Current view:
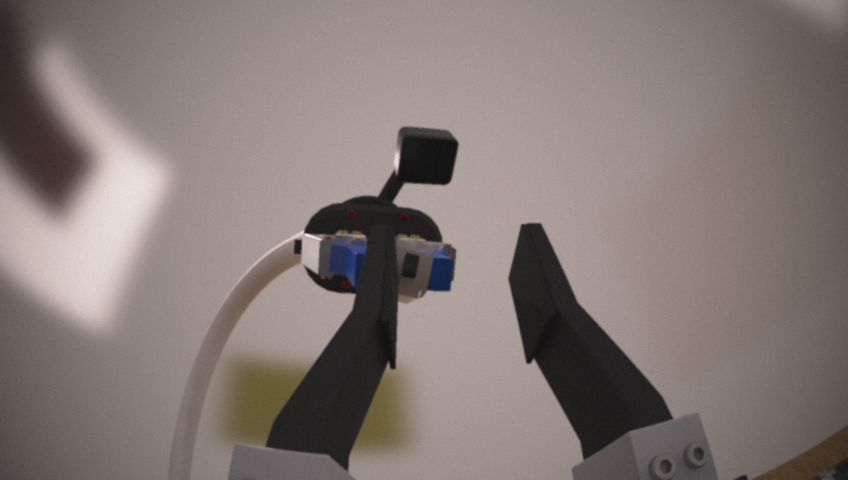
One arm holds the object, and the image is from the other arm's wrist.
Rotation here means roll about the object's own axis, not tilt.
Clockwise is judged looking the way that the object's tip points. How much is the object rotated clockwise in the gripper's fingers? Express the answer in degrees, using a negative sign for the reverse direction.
-12
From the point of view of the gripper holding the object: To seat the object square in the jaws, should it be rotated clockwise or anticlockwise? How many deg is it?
12 degrees clockwise
